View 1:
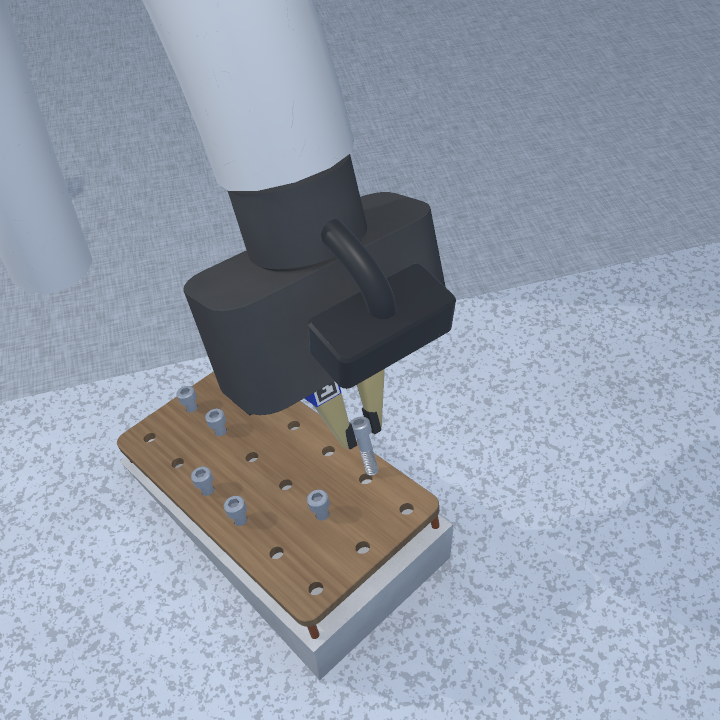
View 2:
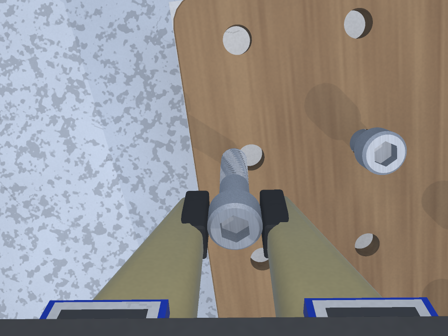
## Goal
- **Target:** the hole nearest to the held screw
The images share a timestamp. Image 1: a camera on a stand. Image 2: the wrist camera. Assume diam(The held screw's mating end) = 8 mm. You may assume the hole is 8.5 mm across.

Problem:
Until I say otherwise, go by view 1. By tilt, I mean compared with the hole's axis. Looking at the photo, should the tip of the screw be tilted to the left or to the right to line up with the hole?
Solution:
To the left.
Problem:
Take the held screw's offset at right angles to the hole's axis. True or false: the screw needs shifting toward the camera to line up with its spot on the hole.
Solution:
True
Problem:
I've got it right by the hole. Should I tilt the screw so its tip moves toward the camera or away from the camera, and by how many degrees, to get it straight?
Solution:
Tip away from the camera, 10°
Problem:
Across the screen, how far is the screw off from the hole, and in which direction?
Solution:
5 mm to the right
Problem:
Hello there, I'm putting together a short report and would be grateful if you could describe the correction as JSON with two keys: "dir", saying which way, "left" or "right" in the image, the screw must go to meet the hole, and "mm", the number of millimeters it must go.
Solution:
{"dir": "left", "mm": 5}
